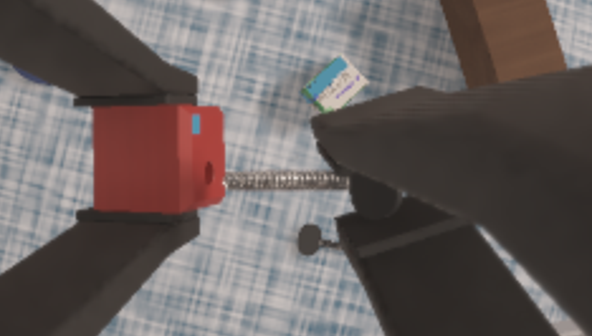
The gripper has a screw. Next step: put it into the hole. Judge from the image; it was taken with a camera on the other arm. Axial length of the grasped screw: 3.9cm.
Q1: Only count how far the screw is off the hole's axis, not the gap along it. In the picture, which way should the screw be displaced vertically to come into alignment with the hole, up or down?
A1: Up

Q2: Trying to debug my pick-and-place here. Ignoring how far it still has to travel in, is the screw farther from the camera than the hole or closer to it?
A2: Closer

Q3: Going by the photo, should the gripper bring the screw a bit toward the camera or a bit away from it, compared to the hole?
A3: A bit away from the camera, 3.3 mm.

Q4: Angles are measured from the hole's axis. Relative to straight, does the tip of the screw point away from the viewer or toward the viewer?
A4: away
